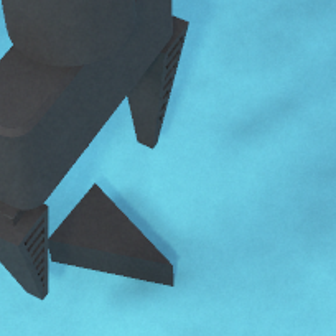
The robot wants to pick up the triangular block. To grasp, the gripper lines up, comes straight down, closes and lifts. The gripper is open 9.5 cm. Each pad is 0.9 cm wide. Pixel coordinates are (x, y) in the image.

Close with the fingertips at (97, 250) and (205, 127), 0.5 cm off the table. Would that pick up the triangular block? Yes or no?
No
